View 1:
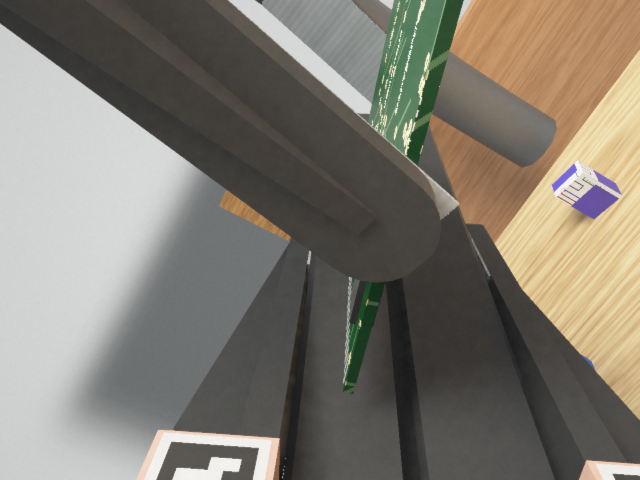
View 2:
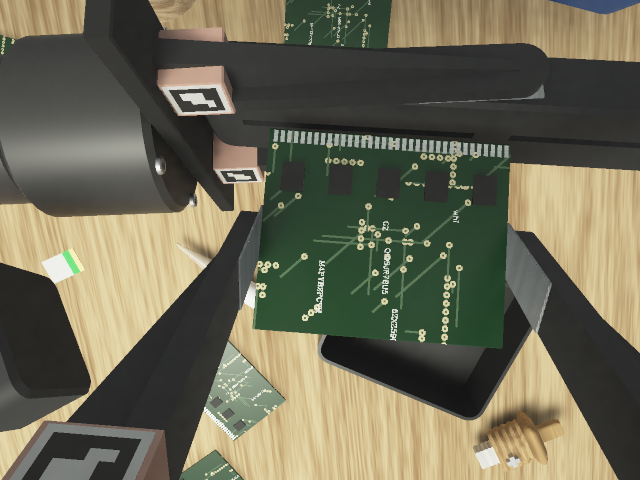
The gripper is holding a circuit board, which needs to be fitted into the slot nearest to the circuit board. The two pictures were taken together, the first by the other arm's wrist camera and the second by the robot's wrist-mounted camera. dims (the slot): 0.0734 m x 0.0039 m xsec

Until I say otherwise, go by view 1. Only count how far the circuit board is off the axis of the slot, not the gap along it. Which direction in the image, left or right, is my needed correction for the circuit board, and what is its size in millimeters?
Right, 10.5 mm

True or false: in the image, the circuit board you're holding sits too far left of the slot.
True

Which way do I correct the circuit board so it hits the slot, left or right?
right

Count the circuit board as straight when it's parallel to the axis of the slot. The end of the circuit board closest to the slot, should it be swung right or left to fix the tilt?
It should be swung right.

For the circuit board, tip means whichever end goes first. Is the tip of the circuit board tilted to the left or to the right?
The tip is tilted to the left.

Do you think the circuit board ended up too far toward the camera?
No
